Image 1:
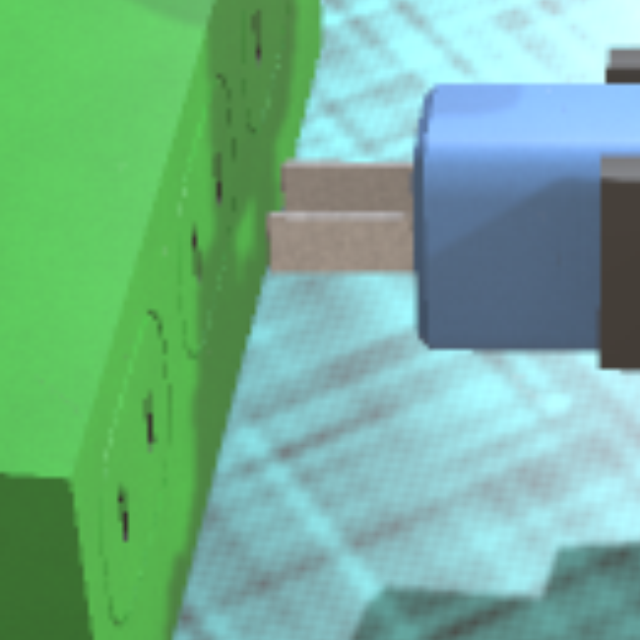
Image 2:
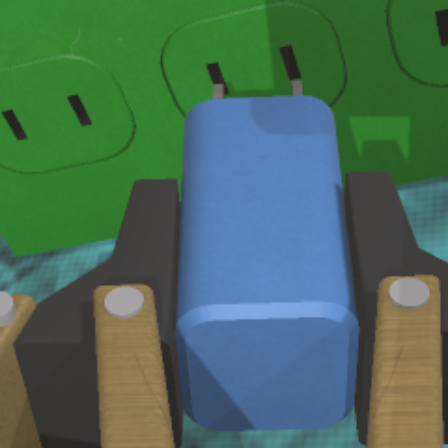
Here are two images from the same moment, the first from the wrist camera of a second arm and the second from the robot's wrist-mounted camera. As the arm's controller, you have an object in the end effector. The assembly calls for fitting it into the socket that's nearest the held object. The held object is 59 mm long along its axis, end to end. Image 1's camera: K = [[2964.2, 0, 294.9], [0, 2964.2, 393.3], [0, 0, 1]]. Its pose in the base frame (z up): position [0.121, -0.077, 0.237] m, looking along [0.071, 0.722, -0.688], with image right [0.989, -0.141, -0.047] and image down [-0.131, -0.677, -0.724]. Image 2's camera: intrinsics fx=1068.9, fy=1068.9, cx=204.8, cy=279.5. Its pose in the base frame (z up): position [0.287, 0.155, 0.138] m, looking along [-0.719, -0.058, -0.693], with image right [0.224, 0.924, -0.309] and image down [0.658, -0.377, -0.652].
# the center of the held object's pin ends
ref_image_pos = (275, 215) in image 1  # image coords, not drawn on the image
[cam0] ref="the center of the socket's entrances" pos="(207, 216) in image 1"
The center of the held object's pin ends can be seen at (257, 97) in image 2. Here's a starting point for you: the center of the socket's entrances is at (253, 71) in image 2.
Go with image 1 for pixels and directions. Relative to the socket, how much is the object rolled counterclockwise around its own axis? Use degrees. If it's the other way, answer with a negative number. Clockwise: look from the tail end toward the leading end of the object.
-15

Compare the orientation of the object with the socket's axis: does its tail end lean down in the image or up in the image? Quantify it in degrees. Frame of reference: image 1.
up, 3°

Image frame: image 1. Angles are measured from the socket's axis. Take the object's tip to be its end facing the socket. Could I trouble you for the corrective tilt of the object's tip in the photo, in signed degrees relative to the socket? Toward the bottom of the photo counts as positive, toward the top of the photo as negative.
-3°

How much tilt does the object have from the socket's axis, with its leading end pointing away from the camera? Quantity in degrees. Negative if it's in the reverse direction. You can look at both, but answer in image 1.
-1

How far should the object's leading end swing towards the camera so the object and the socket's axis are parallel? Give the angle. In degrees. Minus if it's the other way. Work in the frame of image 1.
-1

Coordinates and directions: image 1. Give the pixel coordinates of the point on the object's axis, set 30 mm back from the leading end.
(557, 217)

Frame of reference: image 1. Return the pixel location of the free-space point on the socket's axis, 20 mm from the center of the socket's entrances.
(393, 229)

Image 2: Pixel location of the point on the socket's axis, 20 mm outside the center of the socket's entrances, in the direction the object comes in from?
(249, 149)

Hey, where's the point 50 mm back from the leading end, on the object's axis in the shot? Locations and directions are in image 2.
(265, 323)

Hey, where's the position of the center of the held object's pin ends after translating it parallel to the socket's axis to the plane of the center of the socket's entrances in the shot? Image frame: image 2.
(259, 70)

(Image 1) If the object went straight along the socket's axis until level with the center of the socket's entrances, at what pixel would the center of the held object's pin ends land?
(208, 211)

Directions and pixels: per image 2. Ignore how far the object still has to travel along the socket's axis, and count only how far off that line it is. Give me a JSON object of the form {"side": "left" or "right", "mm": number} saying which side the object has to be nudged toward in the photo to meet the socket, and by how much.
{"side": "left", "mm": 1}

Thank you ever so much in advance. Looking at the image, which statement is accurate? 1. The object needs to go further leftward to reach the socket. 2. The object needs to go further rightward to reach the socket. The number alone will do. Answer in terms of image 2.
1
